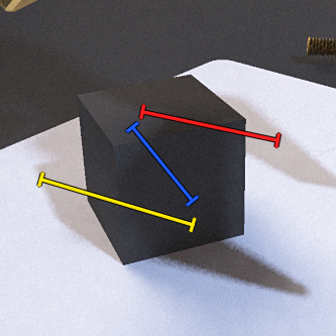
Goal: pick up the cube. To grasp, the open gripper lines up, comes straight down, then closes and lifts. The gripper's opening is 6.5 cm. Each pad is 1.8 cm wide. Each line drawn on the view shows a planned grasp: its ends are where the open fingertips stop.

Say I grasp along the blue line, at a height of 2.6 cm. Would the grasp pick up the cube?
Yes.
